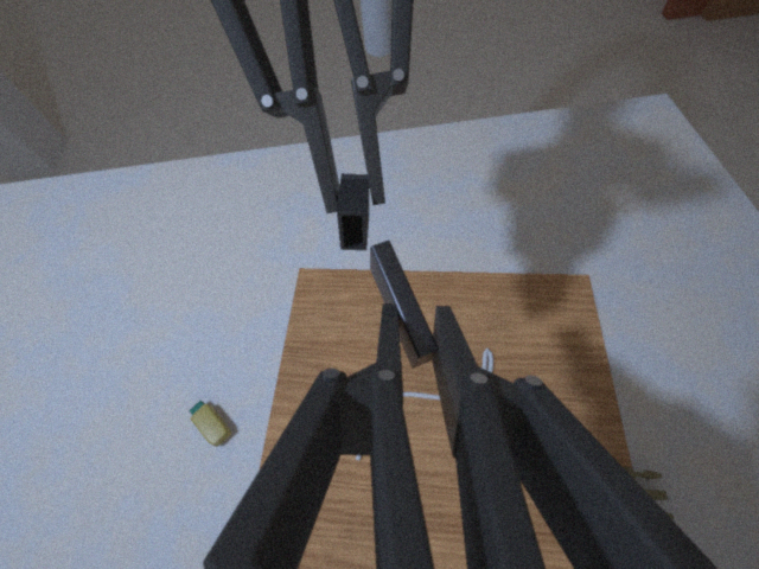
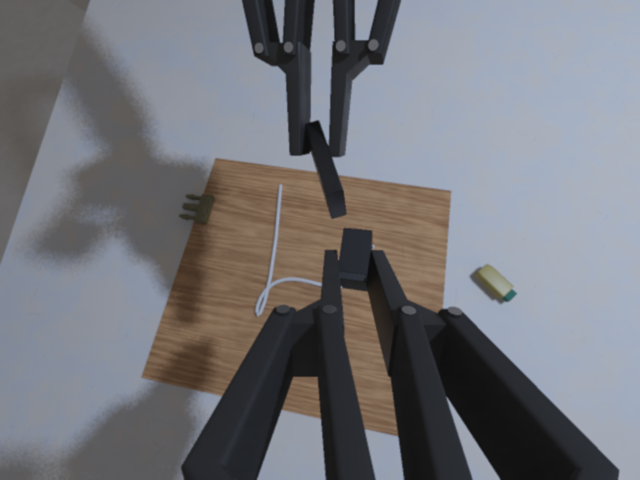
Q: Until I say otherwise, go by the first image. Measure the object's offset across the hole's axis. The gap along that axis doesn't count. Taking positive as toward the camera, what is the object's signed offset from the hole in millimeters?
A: +4 mm
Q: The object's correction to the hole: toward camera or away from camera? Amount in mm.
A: Away from camera, 4 mm.
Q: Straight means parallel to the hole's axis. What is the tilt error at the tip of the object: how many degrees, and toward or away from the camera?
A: 8.4° toward the camera
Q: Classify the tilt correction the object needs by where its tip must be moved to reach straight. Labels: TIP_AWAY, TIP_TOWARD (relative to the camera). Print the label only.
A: TIP_AWAY
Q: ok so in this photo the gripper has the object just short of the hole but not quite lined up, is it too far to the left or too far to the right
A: too far to the right
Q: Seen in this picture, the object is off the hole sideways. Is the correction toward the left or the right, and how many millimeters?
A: Toward the left, 13 mm
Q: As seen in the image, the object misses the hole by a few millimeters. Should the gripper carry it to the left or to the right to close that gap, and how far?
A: To the left, 13 mm
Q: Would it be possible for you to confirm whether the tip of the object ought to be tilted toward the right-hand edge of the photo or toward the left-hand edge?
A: It ought to be tilted toward the right-hand edge.
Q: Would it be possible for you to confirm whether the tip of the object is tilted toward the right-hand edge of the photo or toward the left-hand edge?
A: It is tilted toward the left-hand edge.
